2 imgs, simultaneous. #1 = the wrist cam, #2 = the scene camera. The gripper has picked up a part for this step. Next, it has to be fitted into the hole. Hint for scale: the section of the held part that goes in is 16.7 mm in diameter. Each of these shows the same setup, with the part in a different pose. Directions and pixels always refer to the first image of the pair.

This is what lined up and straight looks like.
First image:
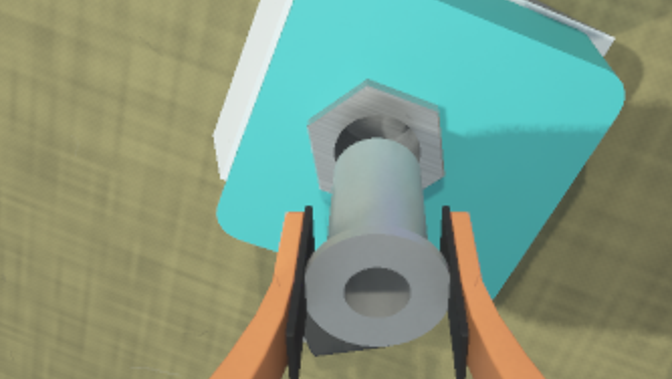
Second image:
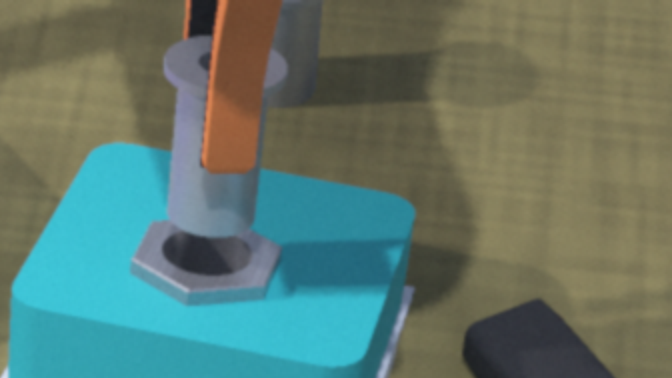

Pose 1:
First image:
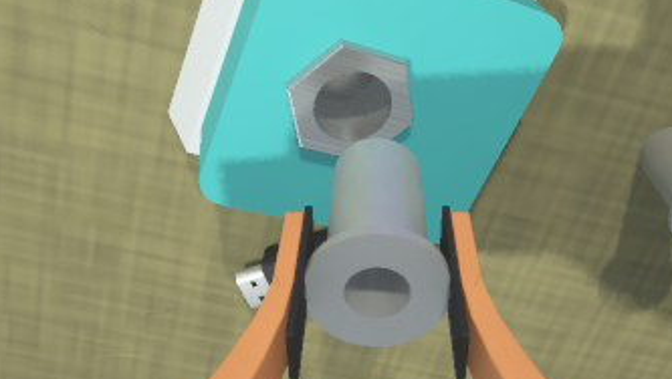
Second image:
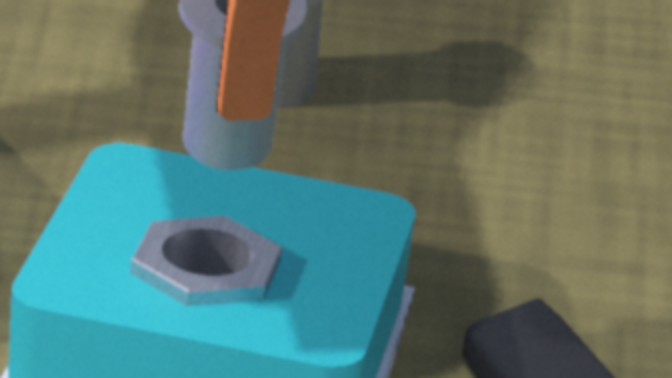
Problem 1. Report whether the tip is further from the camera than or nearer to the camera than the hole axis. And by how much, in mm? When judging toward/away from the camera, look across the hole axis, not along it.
1.9 mm further
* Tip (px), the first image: (377, 175)
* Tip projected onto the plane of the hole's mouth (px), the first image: (355, 114)
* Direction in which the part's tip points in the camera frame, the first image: [0.00, -0.48, 0.88]

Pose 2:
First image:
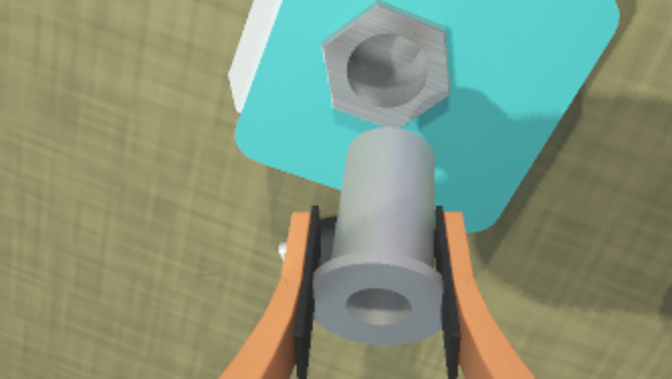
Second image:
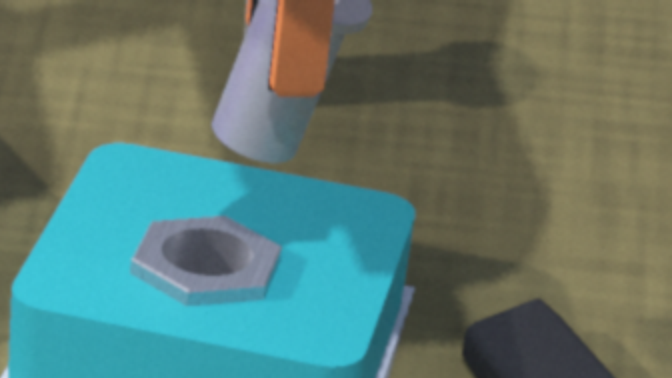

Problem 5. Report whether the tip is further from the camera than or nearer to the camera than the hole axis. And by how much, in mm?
6.9 mm further
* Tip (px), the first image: (390, 159)
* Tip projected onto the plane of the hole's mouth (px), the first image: (388, 100)
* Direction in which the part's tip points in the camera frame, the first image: [0.07, -0.67, 0.74]

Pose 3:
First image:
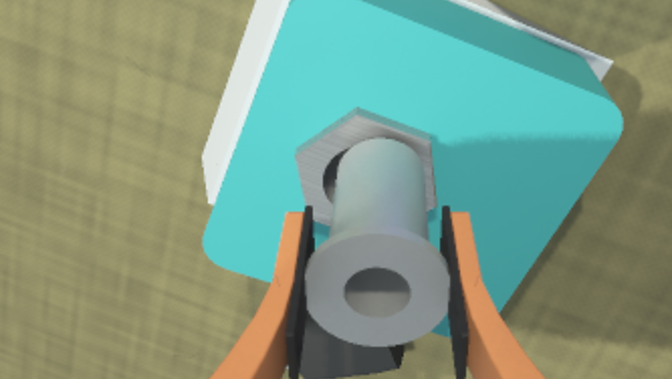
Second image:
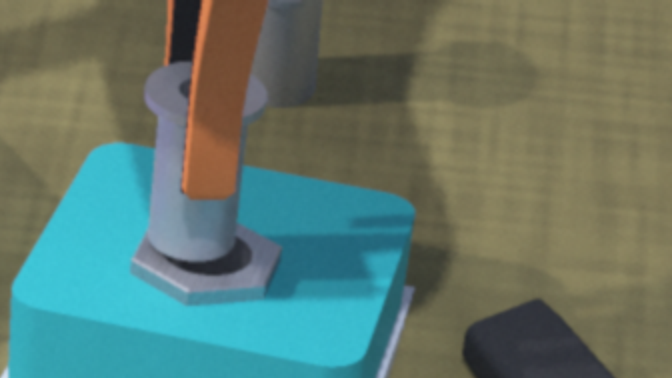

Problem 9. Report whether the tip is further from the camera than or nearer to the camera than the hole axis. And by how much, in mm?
2.8 mm nearer
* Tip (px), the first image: (380, 175)
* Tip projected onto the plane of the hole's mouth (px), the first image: (380, 171)
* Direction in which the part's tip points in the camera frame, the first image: [0.02, -0.48, 0.88]

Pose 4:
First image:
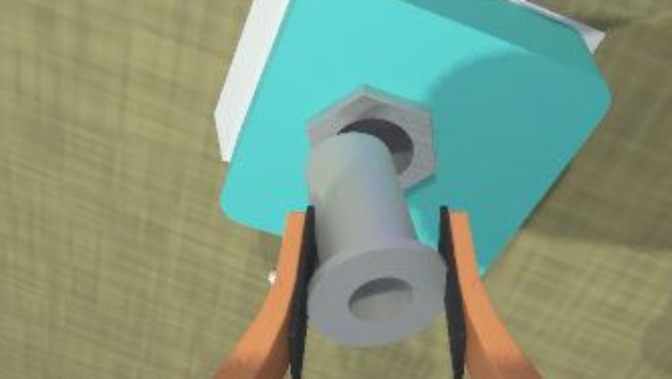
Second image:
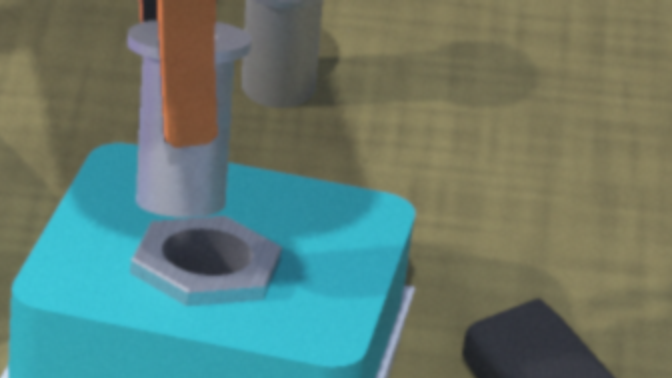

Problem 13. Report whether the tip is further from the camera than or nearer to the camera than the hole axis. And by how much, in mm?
6.7 mm nearer
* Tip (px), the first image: (348, 167)
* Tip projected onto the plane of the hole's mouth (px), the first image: (351, 125)
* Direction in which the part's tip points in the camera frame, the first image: [-0.19, -0.58, 0.79]
